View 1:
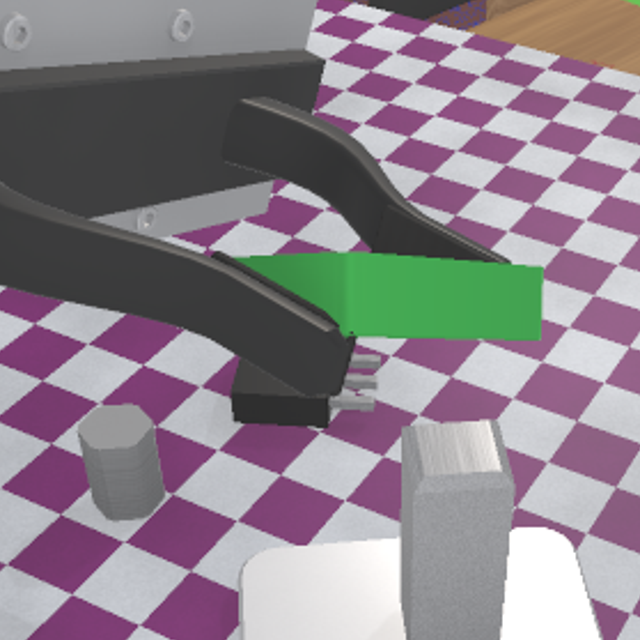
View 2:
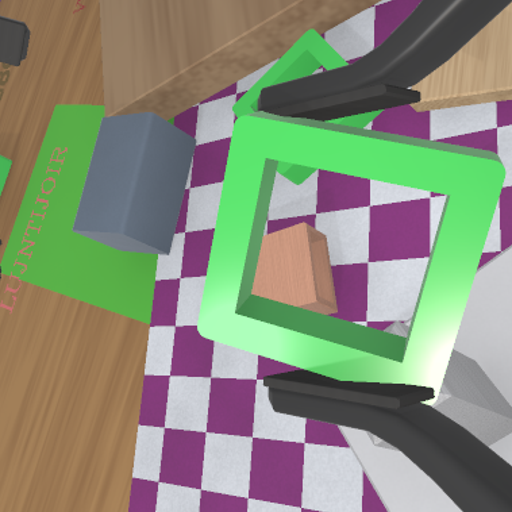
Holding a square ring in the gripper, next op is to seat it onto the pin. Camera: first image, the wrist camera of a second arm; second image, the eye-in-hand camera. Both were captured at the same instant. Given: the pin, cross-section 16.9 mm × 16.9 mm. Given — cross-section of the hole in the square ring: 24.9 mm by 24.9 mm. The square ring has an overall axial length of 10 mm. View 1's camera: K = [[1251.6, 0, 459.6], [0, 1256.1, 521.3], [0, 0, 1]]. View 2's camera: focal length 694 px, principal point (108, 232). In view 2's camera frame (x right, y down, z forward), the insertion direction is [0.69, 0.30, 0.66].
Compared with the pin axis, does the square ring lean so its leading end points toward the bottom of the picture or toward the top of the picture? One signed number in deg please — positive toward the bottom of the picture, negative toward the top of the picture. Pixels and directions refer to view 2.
-20
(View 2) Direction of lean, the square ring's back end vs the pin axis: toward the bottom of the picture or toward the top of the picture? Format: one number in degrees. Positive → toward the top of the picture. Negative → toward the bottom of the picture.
-20
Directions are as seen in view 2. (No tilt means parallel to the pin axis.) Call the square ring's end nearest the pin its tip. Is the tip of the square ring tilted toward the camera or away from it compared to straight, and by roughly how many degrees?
Away from the camera, 31°
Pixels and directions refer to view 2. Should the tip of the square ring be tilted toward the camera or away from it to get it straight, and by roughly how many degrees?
Toward the camera, 31°
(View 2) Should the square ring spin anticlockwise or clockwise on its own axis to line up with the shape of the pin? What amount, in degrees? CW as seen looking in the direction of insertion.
clockwise, 34 deg
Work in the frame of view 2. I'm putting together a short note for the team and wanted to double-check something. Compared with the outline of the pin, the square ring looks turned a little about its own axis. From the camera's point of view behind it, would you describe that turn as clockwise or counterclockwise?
Counterclockwise
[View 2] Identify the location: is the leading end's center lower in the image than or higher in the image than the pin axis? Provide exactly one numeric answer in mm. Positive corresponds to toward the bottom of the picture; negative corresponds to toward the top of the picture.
-18.3
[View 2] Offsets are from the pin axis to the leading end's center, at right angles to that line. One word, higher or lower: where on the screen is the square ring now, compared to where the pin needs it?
higher
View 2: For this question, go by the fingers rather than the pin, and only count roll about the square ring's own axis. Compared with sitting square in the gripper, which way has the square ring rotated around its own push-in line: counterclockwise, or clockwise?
It has rotated clockwise, by 17 degrees.
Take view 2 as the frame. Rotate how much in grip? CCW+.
+17°
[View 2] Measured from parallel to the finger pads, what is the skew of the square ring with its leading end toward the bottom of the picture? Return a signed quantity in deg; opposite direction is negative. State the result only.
-13
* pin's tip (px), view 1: (457, 447)
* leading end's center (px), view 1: (368, 336)
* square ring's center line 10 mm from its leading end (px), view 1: (369, 265)
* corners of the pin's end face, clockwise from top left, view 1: (414, 424), (489, 420), (502, 470), (424, 475)
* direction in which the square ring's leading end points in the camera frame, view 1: [-0.02, 0.99, 0.15]
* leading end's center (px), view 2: (343, 242)
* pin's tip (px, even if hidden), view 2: (381, 380)
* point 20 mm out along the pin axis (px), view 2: (329, 361)
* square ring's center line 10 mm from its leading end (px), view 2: (333, 258)
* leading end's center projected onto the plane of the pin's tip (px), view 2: (420, 290)
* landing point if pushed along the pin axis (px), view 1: (370, 493)
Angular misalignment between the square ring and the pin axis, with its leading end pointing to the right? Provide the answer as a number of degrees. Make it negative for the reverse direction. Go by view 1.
0
